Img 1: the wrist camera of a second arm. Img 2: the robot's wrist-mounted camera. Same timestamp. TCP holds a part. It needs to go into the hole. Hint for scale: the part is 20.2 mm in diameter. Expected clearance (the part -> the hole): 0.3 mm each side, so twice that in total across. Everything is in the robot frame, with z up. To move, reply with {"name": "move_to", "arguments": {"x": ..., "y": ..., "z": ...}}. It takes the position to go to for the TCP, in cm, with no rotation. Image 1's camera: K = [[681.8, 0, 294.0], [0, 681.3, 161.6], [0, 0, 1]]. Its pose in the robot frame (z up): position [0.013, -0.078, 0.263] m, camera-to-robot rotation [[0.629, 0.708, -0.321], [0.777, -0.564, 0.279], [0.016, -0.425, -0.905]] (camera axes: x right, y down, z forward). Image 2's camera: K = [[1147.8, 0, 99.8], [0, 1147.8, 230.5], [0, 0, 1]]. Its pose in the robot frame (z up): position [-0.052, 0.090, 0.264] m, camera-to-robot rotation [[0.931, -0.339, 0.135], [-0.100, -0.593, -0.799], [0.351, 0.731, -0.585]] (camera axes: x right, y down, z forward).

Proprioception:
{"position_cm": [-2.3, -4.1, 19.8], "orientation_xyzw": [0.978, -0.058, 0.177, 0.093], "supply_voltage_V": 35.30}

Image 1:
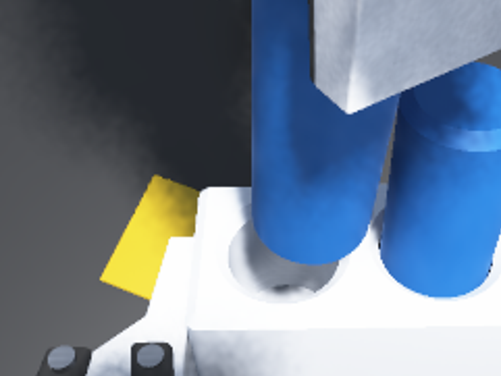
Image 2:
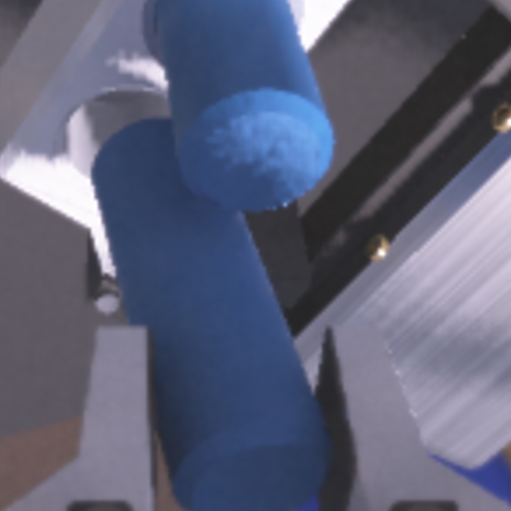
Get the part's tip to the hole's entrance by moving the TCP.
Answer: {"name": "move_to", "arguments": {"x": -2.4, "y": -4.6, "z": 19.0}}

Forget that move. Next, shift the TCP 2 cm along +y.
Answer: {"name": "move_to", "arguments": {"x": -2.3, "y": -2.1, "z": 19.8}}
